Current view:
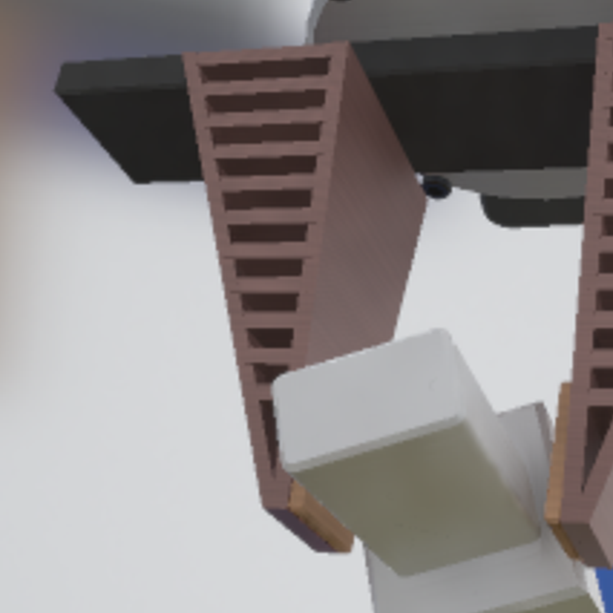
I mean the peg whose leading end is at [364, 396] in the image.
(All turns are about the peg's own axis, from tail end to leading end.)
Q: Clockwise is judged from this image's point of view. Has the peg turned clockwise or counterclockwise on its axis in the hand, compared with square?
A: counterclockwise
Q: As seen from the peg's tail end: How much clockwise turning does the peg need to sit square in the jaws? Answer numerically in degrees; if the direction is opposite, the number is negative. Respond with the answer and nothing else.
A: -19
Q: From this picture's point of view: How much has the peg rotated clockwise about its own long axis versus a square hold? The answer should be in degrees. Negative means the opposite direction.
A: -19
